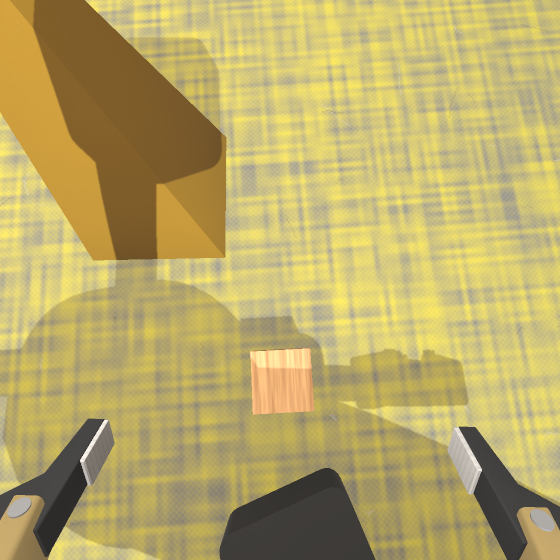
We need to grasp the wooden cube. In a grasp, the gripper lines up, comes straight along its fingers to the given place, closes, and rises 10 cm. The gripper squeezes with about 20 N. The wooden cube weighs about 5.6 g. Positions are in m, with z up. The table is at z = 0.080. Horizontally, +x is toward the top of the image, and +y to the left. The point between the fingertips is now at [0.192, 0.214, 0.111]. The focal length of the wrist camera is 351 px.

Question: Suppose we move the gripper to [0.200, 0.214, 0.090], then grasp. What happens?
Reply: It's held firmly, and lifts cleanly.

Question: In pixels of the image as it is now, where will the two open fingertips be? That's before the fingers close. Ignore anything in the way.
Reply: [139, 396] and [419, 402]

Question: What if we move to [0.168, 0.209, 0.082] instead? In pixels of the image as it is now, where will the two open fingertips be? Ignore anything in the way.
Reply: [155, 479] and [432, 486]

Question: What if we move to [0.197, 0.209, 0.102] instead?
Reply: [140, 409] and [451, 416]
